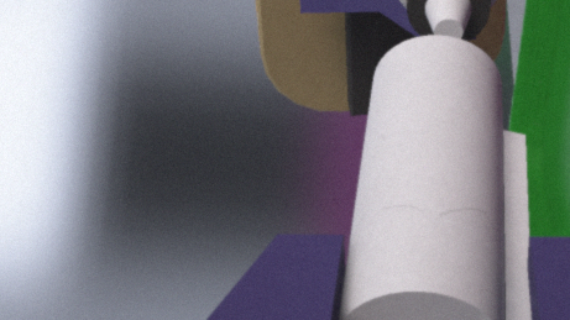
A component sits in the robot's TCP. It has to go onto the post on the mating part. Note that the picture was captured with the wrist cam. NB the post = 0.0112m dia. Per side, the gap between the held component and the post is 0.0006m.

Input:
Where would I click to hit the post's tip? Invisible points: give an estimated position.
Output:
(448, 31)

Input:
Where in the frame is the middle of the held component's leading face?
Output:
(437, 84)

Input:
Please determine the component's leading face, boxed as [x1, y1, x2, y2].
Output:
[373, 33, 501, 132]

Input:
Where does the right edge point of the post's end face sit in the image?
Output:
(463, 31)

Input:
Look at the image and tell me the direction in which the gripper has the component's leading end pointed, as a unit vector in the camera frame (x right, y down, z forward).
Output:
[0.05, -0.55, 0.83]

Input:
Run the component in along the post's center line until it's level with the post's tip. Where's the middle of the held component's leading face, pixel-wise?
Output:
(437, 70)

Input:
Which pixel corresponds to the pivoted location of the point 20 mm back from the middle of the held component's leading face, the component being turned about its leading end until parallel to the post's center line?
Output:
(436, 194)

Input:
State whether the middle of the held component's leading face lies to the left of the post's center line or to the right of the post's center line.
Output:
left

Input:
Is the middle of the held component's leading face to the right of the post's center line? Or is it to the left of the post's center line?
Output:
left

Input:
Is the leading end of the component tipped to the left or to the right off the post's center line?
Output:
right

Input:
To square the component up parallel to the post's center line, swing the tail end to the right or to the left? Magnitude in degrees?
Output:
right, 2 degrees

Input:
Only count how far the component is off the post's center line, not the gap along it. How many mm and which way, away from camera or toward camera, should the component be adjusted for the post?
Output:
5 mm toward the camera.

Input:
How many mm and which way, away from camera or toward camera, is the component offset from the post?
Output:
5 mm away from the camera.

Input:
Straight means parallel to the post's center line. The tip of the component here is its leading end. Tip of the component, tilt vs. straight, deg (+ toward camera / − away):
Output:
7°

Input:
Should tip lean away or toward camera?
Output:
away
